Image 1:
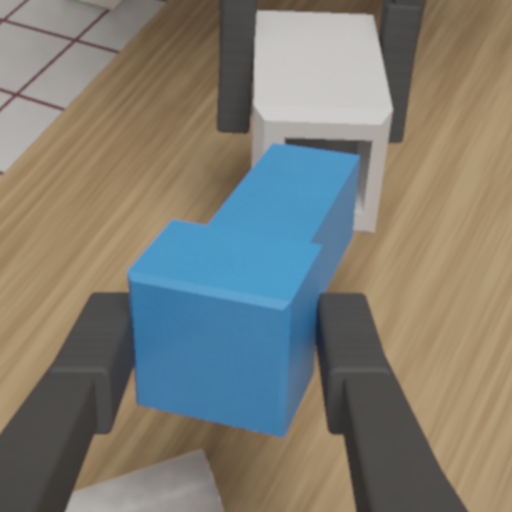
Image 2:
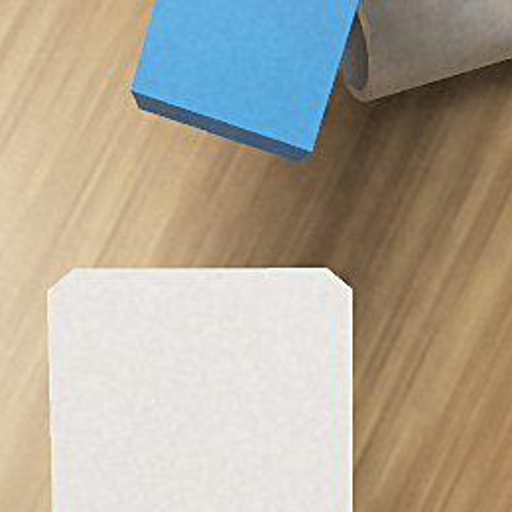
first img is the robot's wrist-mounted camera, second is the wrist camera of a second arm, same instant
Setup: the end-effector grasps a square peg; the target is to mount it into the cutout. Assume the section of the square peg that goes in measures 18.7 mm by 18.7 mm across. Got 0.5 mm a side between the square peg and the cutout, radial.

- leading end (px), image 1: [313, 190]
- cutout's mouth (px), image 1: [325, 176]
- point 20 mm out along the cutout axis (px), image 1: [329, 227]
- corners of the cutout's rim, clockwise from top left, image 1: [284, 137], [372, 140], [363, 213], [280, 210]
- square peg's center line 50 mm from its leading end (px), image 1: [236, 311]
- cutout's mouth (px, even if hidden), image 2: [188, 283]
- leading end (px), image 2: [220, 128]
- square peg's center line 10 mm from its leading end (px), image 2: [249, 31]
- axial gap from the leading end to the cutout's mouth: 15.2 mm
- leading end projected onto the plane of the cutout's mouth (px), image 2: [221, 276]
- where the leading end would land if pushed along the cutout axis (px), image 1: [310, 152]

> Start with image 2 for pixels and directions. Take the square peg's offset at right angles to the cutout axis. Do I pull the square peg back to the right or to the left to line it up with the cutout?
left

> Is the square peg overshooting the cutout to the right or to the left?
right

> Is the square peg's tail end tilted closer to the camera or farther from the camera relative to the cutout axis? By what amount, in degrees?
closer, 8 degrees

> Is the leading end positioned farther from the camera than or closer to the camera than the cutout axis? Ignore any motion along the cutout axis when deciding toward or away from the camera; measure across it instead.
closer

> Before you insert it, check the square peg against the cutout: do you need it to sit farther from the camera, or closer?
Farther

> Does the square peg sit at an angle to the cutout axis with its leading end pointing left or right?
left

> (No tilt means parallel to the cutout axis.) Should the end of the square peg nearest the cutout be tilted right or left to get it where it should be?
right
